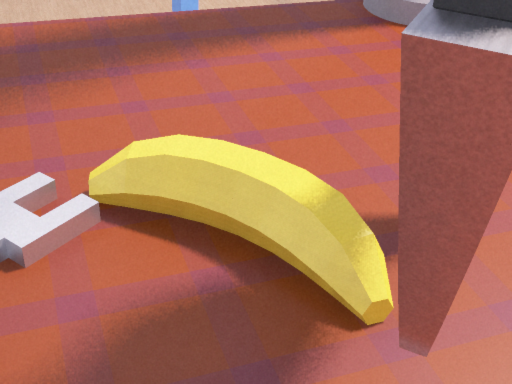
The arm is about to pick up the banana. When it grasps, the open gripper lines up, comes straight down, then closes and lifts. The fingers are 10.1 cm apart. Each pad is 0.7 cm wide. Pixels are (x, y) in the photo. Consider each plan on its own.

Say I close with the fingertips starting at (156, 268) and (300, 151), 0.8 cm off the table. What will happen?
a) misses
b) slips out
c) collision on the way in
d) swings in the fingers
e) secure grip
e

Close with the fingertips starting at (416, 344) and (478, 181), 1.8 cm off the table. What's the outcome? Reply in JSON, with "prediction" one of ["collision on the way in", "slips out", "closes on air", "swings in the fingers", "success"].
{"prediction": "closes on air"}

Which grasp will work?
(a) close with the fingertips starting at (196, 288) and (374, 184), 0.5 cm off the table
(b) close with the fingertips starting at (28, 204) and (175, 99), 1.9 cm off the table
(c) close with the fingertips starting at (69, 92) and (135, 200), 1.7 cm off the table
(a)
